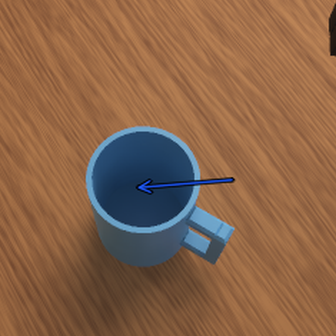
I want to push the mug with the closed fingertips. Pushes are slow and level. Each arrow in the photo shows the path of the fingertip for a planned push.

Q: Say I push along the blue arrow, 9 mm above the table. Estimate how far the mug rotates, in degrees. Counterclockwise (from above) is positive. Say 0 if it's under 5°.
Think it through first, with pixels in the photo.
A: The push goes from (232, 179) to (139, 187).
In the photo, it goes mostly left.
The center of mass is at (151, 209). Projected to the push's height, it's at (150, 222).
The push's line passes above the center of mass.
Pushing left, above the center of mass, turns it counterclockwise.
Answer: 27
